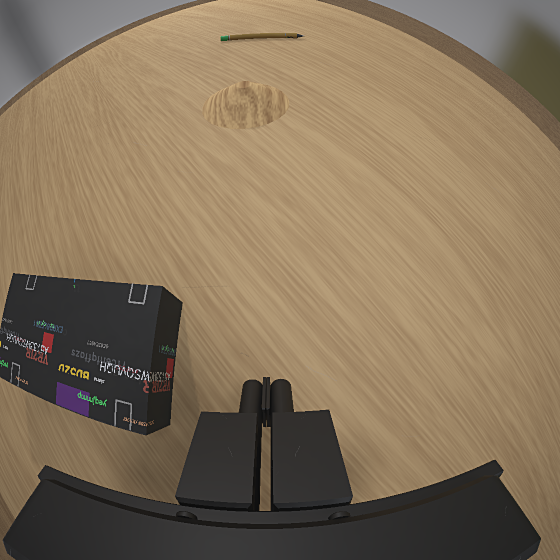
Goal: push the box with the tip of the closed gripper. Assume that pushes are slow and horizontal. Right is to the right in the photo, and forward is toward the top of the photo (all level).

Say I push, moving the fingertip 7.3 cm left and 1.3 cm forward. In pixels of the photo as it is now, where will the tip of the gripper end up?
(121, 347)

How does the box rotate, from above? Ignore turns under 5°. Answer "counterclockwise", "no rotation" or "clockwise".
no rotation
